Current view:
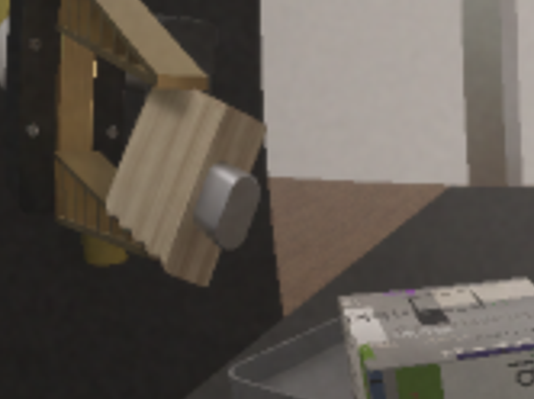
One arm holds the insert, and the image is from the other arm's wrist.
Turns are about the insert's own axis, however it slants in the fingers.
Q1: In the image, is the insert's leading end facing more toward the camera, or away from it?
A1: toward
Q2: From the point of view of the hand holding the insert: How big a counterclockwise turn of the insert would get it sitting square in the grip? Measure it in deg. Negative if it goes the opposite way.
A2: -24
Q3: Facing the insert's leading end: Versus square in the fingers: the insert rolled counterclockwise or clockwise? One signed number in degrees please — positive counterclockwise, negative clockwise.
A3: -24
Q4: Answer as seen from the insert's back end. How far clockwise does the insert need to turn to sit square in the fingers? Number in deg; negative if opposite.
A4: 24
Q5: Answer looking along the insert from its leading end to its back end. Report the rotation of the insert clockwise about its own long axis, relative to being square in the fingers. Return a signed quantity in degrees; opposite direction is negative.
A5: 24
